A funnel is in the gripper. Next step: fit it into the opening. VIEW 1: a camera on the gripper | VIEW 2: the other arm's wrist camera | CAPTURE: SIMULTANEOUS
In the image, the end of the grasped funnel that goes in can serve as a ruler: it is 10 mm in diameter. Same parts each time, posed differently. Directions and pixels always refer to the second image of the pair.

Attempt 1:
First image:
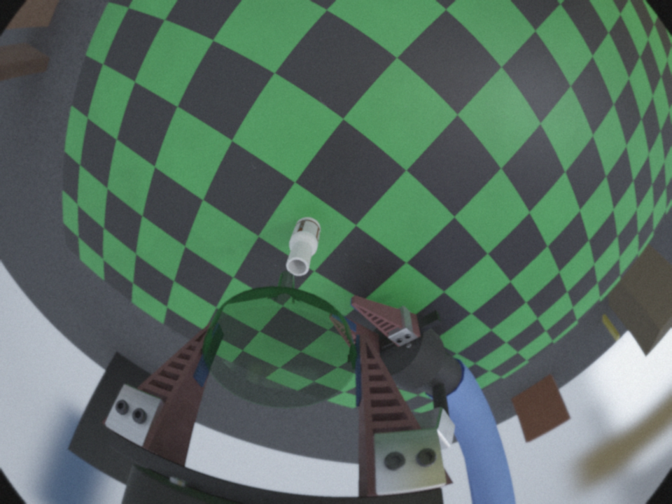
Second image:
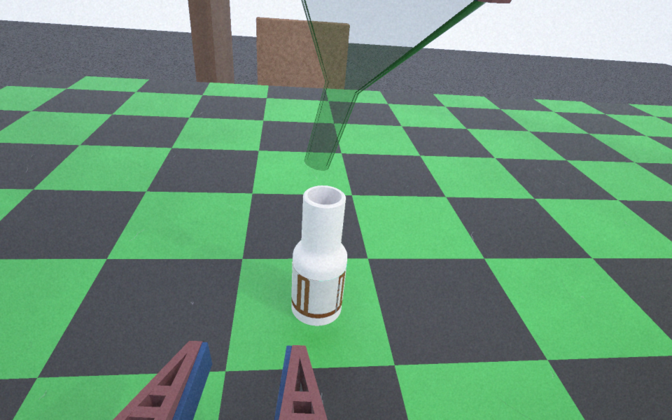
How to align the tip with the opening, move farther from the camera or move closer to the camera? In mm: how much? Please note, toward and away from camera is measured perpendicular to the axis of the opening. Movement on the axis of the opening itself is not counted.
Closer, 3 mm
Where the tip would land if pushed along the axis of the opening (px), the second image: (315, 190)

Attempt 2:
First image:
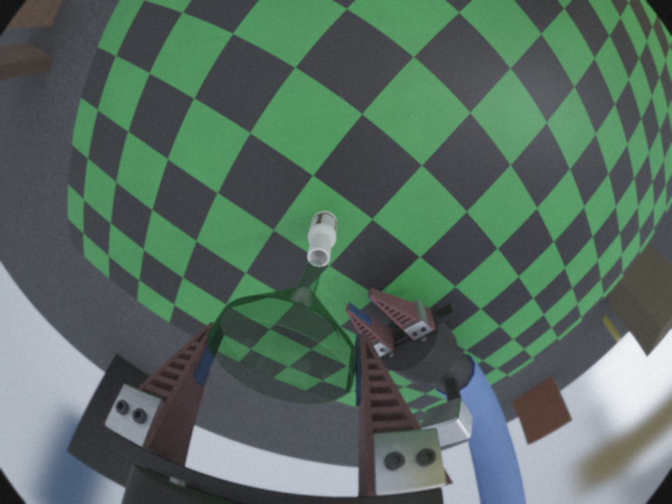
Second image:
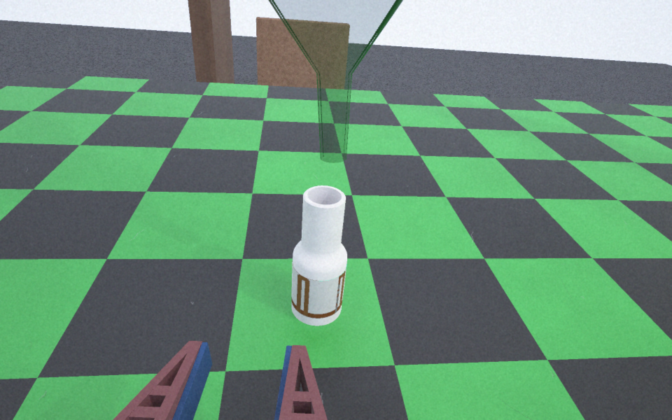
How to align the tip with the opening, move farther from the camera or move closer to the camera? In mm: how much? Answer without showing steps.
Closer, 2 mm
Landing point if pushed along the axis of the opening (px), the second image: (330, 192)

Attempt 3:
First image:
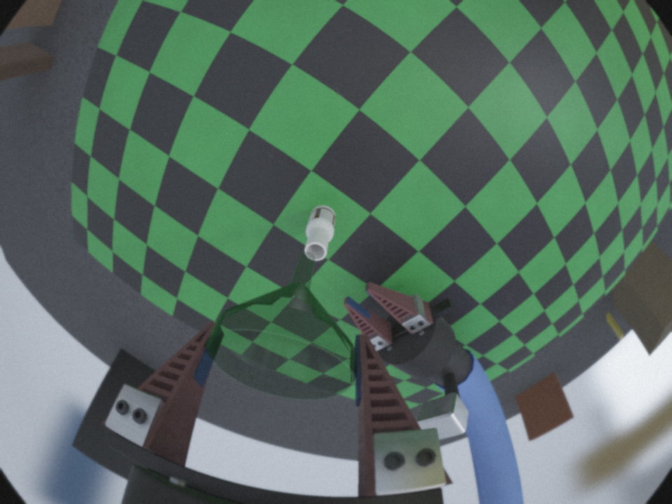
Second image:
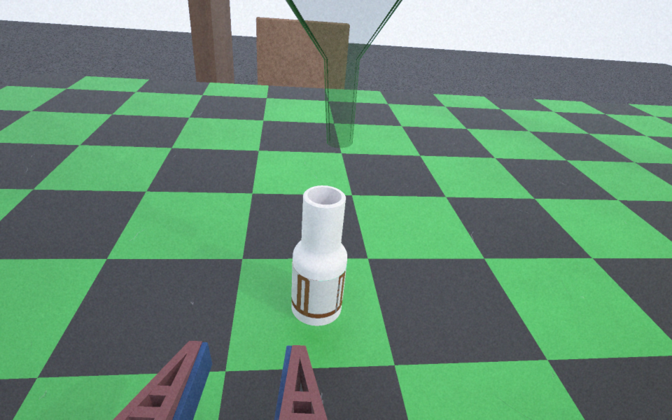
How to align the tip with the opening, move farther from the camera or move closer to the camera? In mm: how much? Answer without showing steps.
Closer, 6 mm
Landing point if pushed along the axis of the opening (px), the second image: (335, 186)

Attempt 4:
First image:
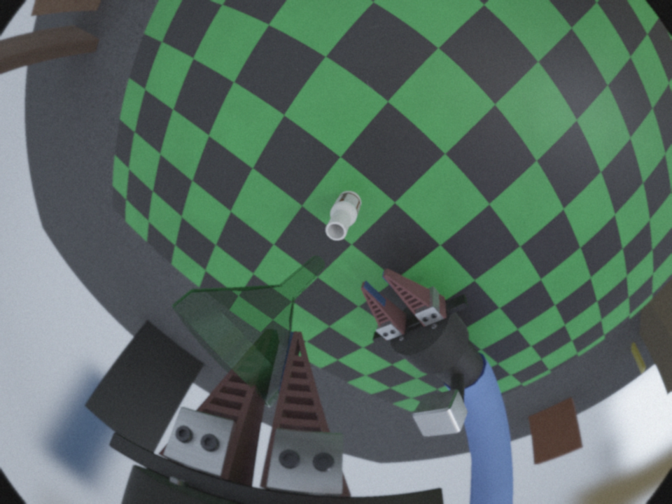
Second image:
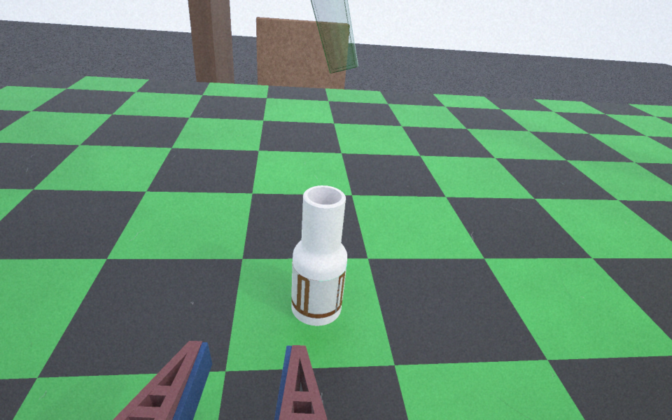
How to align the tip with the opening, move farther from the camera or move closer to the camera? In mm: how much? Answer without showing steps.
Closer, 3 mm
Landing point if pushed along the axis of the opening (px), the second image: (333, 192)

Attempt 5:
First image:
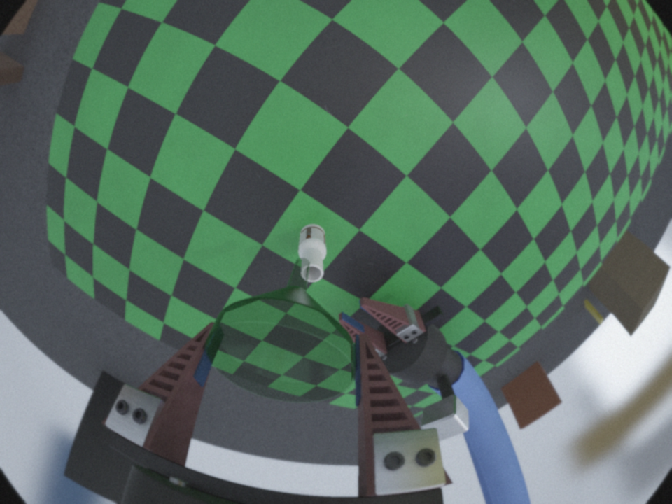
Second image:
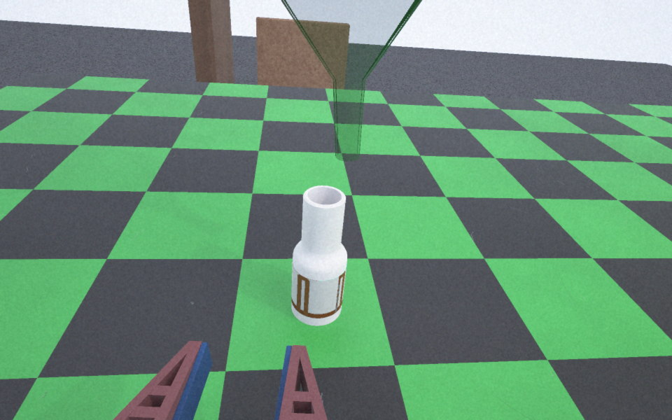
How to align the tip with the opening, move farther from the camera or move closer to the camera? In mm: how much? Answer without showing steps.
Closer, 13 mm
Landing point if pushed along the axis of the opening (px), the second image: (345, 178)

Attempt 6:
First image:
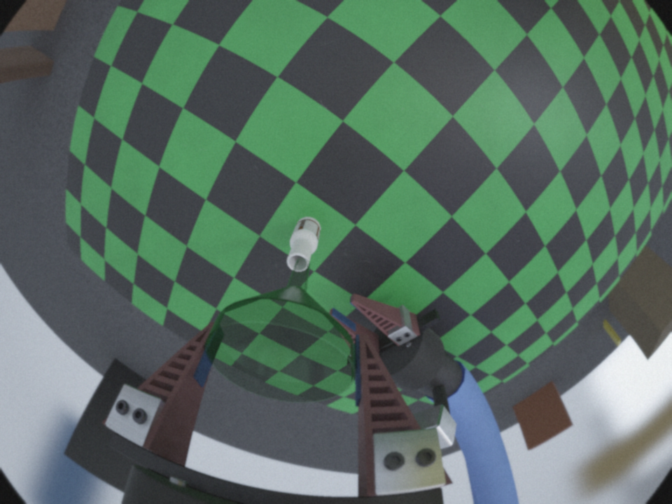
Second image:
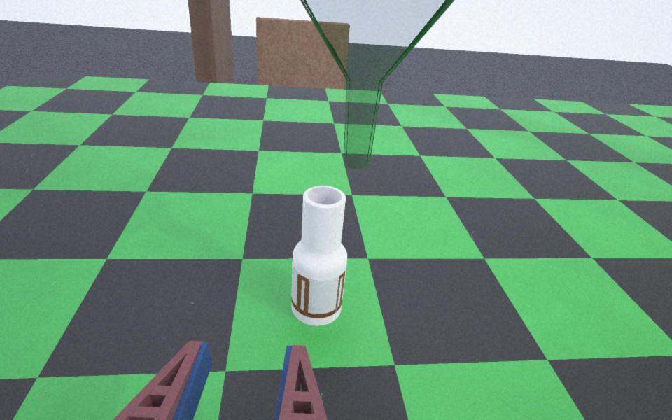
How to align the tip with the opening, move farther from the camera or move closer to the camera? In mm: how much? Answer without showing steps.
Closer, 1 mm
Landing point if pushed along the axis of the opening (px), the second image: (352, 195)
